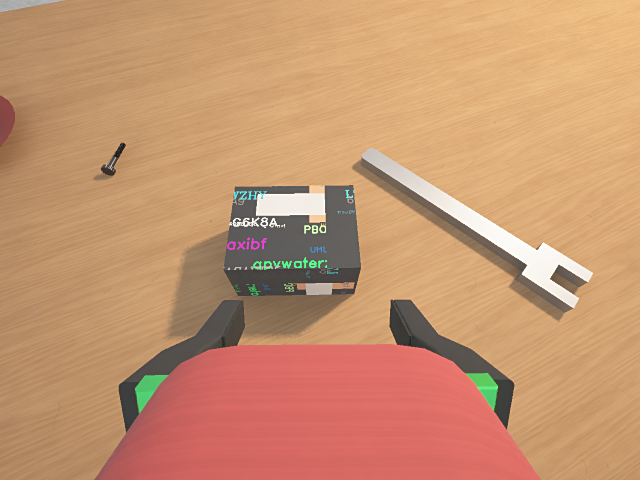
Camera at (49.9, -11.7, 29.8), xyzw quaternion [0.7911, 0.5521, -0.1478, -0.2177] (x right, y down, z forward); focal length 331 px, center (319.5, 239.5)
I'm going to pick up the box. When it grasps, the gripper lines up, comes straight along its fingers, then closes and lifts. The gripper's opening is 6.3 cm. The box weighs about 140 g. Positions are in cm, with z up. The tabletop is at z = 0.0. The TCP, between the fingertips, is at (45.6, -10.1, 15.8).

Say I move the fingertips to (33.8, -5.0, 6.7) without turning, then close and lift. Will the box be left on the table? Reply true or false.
true
